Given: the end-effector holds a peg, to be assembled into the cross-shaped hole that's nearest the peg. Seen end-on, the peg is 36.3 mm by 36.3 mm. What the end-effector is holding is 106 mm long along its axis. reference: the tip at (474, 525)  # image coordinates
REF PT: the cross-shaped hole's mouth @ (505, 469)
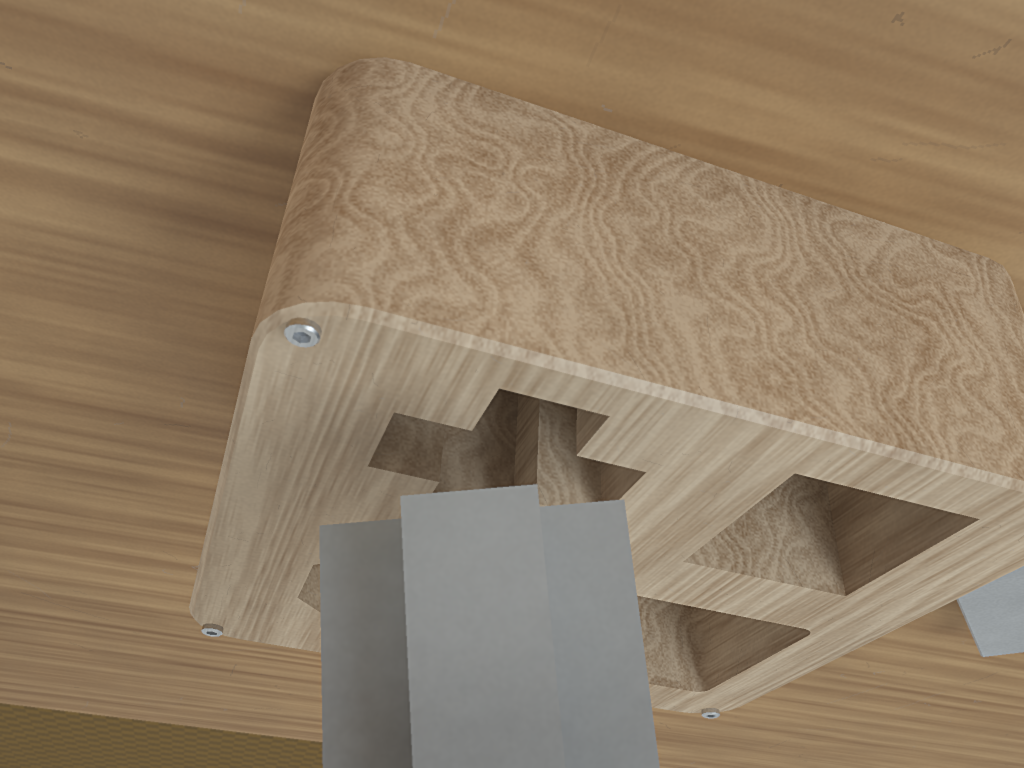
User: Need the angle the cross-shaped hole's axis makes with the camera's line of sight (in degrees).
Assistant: 59.7°

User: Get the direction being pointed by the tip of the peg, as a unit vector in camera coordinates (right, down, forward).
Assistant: [-0.09, -0.93, 0.35]

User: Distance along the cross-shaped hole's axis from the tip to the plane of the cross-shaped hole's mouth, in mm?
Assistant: 13.4 mm

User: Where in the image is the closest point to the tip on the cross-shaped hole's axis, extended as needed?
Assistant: (500, 556)

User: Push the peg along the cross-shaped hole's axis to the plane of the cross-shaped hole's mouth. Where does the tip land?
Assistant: (481, 435)

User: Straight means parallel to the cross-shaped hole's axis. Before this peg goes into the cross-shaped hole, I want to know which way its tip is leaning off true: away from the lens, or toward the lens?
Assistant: Toward the lens

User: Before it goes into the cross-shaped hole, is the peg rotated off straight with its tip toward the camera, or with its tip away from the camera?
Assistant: It's rotated with its tip toward the camera.

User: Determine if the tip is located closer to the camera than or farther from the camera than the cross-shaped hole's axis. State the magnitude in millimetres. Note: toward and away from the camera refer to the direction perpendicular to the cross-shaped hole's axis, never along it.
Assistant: closer, 8.5 mm

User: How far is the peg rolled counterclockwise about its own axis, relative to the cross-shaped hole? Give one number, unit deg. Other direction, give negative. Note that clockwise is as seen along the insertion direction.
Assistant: 20.5

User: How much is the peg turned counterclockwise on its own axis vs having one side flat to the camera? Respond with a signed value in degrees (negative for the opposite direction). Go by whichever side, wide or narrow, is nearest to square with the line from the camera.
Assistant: 1.1

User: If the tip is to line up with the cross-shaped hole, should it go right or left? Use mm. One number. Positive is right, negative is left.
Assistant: 3.6

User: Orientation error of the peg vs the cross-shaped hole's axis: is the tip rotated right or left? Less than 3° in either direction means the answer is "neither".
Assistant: left
